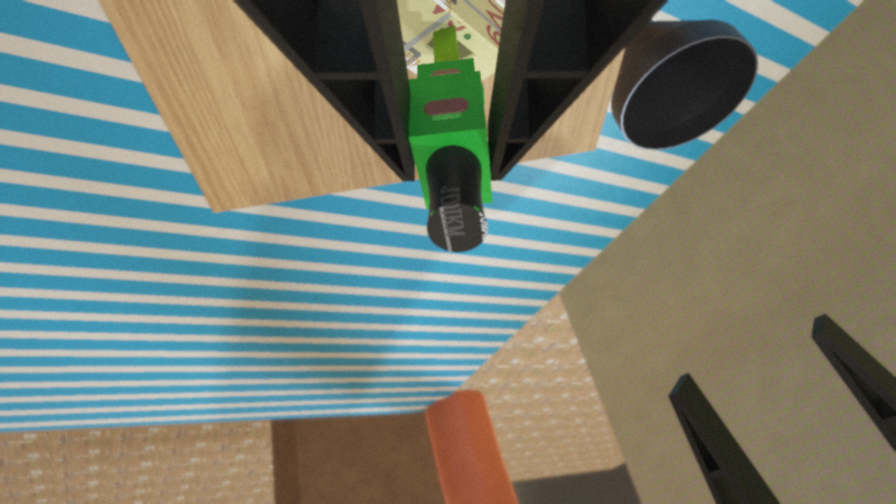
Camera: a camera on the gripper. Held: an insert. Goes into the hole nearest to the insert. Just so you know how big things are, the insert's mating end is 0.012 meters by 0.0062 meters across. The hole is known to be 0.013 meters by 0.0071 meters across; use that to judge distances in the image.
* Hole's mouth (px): [449, 49]
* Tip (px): [446, 44]
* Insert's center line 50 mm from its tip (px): [454, 182]
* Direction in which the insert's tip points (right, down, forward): [-0.04, -0.83, 0.55]
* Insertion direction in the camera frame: [-0.02, -0.92, 0.40]
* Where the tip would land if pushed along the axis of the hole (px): [446, 41]
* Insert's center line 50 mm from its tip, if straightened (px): [449, 204]

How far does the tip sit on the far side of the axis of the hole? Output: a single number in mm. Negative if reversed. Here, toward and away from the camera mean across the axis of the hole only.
-2.9

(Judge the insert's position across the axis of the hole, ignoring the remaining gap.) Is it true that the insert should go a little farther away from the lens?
Yes

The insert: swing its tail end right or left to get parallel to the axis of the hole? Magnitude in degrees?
Left, 1°

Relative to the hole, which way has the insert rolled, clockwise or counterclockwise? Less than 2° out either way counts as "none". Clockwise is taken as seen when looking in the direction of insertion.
Clockwise

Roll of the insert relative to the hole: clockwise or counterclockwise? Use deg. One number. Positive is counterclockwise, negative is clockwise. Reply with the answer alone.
-37

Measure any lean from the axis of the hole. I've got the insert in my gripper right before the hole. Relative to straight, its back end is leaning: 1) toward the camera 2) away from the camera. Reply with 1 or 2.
1

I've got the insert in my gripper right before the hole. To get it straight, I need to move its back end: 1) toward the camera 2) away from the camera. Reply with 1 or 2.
2
